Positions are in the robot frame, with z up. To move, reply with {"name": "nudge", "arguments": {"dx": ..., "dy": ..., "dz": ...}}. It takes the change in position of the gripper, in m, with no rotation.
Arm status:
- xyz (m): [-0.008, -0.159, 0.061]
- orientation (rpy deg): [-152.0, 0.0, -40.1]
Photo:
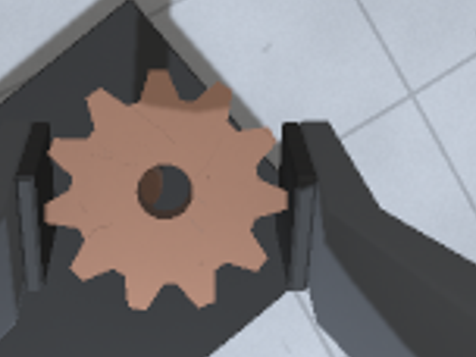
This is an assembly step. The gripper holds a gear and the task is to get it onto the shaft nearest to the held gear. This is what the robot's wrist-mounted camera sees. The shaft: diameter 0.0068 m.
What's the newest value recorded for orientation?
[-152.0, 0.0, -40.1]

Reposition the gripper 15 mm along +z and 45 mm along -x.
{"name": "nudge", "arguments": {"dx": -0.045, "dy": 0.000, "dz": 0.015}}
